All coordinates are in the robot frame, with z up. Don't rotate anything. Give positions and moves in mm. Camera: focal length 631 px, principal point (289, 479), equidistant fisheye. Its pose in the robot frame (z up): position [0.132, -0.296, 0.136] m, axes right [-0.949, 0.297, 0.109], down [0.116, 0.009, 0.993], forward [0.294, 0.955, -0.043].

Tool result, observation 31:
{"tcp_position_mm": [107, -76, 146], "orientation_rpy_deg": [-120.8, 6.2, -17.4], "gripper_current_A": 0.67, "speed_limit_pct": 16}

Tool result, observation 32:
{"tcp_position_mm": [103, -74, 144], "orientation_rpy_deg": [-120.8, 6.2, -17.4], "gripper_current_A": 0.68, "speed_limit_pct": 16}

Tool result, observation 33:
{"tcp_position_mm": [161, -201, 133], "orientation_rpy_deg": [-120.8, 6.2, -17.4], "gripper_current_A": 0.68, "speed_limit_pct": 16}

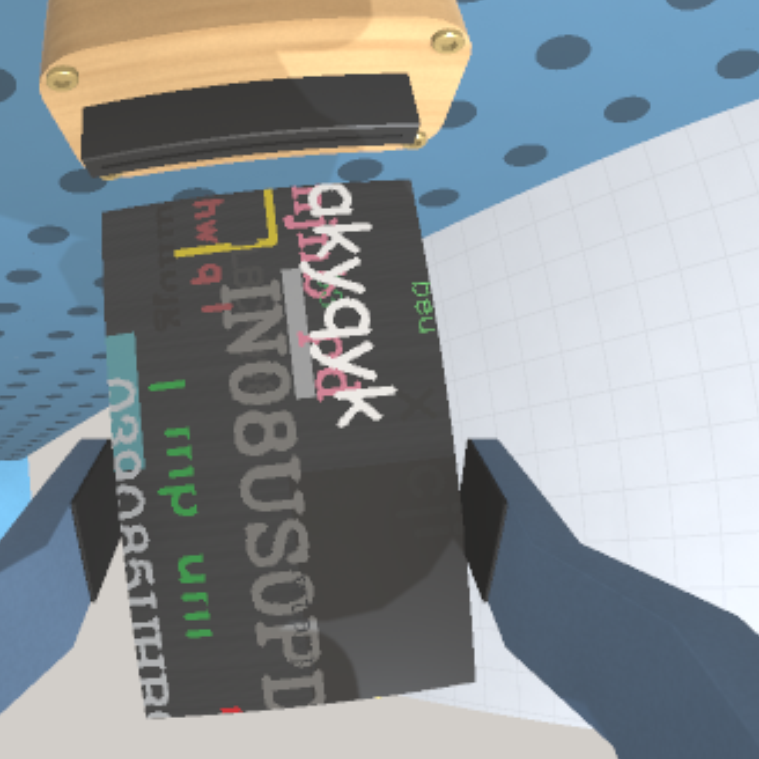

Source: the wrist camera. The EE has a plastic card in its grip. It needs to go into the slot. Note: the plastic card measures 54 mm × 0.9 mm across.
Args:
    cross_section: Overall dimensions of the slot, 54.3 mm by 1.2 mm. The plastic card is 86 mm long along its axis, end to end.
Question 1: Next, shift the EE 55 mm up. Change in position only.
[0, 0, 55]
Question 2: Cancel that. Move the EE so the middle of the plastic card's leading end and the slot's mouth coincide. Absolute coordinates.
[161, -201, 123]
